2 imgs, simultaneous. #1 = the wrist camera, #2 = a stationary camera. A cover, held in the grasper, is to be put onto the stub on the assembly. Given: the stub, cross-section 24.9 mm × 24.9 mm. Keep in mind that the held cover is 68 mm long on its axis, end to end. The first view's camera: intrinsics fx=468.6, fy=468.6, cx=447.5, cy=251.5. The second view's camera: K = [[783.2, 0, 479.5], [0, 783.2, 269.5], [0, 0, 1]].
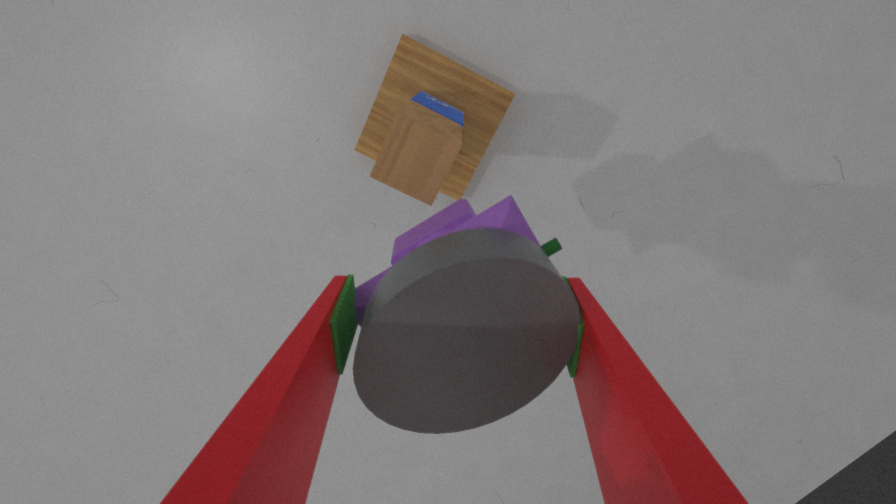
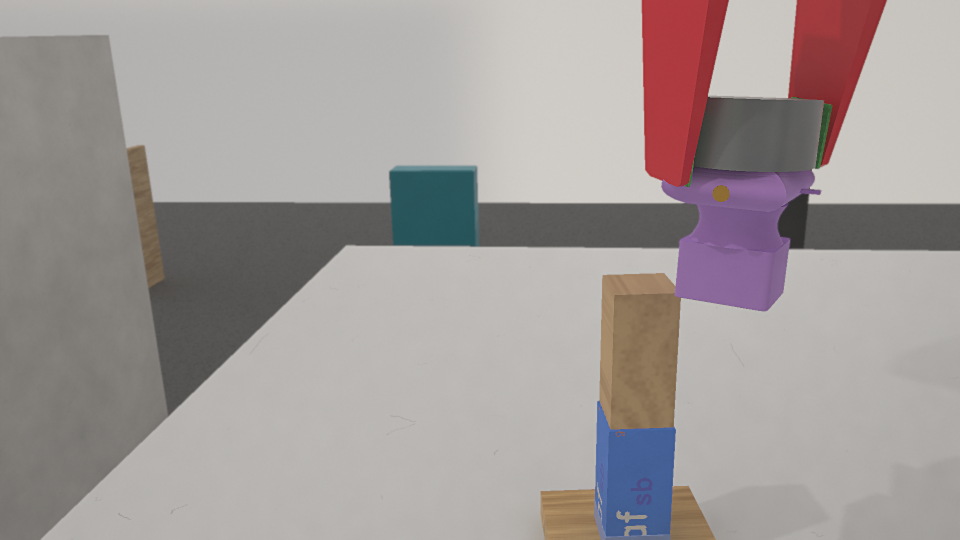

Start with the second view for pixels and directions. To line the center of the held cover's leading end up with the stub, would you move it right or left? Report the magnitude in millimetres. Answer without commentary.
left, 32 mm

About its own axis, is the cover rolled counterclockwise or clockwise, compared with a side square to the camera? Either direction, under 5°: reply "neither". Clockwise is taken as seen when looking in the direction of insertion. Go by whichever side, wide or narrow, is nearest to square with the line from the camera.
clockwise

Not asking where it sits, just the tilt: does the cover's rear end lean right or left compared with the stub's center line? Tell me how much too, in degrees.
right, 2°

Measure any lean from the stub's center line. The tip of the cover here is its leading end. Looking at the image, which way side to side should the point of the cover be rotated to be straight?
Right

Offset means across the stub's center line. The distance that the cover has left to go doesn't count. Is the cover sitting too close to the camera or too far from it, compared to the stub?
Too close

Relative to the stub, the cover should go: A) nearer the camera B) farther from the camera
B

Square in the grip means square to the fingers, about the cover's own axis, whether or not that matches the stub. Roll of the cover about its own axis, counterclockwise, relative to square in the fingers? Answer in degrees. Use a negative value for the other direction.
32

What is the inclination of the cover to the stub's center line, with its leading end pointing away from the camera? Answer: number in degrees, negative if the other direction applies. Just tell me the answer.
-4

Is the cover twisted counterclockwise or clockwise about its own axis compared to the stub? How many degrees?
clockwise, 32°

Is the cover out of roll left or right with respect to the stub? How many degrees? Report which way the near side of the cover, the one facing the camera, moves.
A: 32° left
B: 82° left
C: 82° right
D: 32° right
A
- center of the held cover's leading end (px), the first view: [450, 252]
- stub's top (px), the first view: [414, 161]
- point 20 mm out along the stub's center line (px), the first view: [409, 173]
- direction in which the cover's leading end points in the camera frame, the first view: [-0.05, -0.35, 0.94]
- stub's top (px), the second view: [640, 283]
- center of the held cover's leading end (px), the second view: [729, 294]
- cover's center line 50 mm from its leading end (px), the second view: [745, 152]
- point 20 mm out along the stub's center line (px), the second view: [642, 233]
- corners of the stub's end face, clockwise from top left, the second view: [602, 274], [664, 273], [681, 293], [614, 295]
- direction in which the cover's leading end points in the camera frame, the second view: [-0.03, 0.97, 0.24]
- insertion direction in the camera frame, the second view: [0.02, 0.96, 0.29]
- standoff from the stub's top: 3 mm
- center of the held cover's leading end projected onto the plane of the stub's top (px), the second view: [729, 302]
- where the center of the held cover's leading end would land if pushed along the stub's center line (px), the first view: [450, 249]

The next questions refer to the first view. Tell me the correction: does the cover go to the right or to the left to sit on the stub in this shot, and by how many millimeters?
To the left, 19 millimeters

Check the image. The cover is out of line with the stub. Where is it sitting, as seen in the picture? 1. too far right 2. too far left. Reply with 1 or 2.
1
